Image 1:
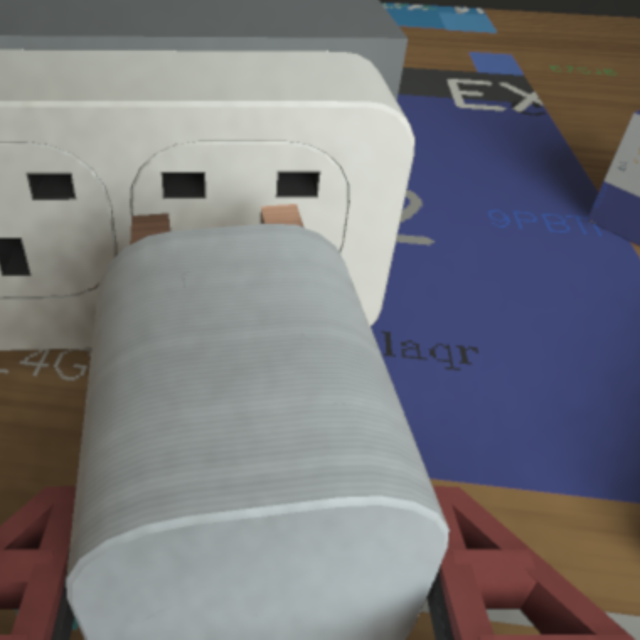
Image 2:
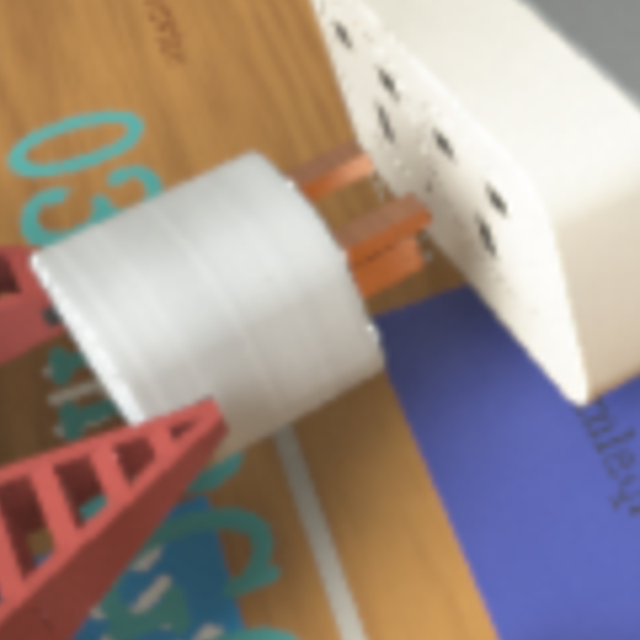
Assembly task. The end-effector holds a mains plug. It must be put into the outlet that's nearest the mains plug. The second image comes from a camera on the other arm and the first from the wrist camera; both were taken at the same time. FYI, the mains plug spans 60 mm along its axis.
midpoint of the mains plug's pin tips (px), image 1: [217, 259]
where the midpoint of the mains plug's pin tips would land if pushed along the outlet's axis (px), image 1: [216, 218]
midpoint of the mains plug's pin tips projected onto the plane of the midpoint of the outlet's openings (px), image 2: [466, 189]

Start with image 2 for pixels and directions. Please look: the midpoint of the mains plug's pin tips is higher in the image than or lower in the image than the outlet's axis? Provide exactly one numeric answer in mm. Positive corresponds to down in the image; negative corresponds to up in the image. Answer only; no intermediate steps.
-4.4

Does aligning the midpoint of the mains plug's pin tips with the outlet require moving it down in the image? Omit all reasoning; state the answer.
yes
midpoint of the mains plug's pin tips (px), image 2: [406, 217]

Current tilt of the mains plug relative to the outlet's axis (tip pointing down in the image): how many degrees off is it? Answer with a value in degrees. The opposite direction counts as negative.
-3
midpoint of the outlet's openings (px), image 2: [479, 208]

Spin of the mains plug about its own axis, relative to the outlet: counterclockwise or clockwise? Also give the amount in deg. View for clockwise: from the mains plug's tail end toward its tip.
1° counterclockwise
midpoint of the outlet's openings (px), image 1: [240, 225]
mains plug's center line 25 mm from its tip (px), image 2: [287, 278]

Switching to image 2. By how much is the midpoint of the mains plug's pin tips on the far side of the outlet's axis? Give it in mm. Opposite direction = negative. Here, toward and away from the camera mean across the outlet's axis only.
2.5

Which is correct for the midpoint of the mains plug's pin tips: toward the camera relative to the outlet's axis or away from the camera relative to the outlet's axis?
away

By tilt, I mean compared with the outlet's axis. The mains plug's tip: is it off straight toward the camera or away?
Away, by 3°.

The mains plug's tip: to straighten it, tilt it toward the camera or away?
Toward, by 3°.
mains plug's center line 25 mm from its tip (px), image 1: [230, 364]
